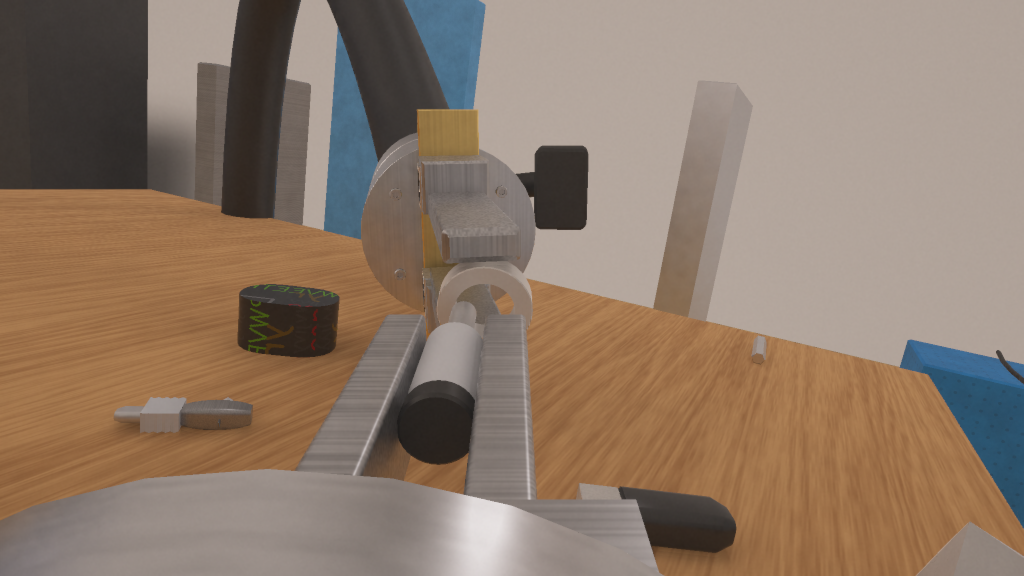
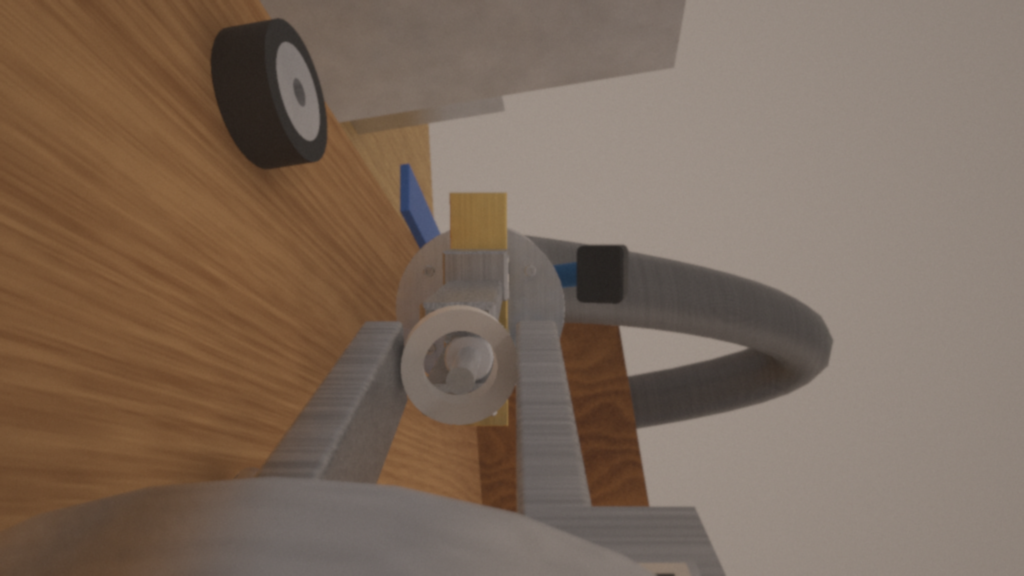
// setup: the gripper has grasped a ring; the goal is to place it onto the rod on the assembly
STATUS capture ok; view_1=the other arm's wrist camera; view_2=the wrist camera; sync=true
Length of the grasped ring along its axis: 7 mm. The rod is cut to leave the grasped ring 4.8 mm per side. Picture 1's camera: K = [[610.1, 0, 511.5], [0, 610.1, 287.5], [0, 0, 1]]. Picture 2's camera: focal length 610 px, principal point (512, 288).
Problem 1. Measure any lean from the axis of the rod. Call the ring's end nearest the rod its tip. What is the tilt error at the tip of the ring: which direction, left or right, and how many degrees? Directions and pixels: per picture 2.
Left, 9.1°
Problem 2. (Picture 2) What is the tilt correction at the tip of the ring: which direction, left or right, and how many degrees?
Right, 9.1°
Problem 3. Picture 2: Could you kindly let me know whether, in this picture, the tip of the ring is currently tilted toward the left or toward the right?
The tip is tilted toward the left.
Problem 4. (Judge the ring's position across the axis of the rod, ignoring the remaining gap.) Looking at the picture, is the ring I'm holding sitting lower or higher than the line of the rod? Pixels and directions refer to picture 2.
higher
